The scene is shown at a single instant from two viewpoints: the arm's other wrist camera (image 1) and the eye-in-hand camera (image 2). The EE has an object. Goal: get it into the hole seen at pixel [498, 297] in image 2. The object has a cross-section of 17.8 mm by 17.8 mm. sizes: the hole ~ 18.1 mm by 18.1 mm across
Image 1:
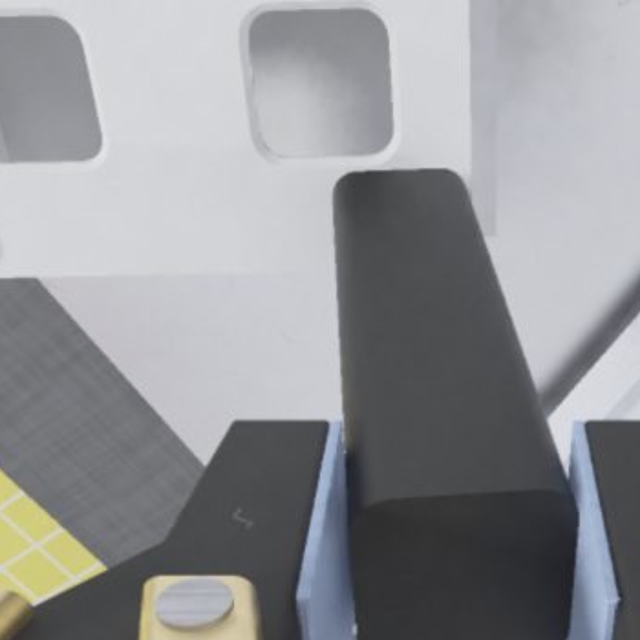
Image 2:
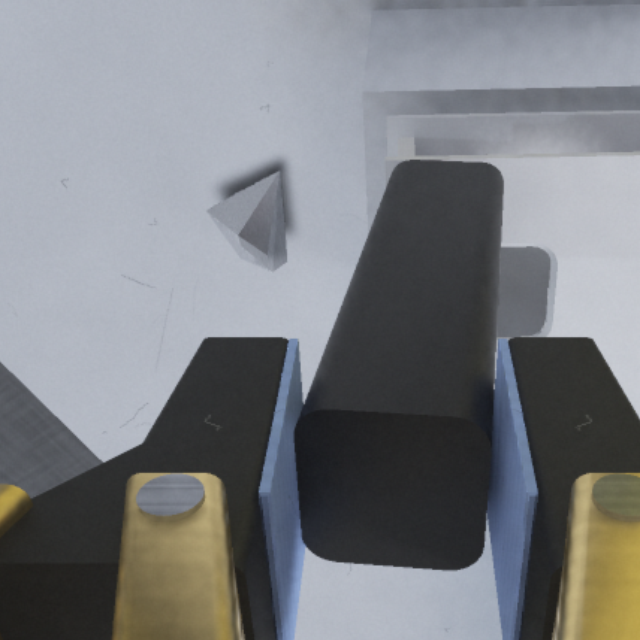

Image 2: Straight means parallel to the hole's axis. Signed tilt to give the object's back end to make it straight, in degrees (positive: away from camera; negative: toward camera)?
+3°

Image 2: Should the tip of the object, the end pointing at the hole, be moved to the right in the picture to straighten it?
No

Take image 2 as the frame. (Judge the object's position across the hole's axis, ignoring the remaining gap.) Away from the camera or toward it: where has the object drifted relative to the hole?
Toward it

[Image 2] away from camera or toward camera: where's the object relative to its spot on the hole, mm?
toward camera, 19 mm

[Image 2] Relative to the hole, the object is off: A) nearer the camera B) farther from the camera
A

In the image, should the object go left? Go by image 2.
No

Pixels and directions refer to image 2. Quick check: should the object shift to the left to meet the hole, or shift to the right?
It should shift to the right.
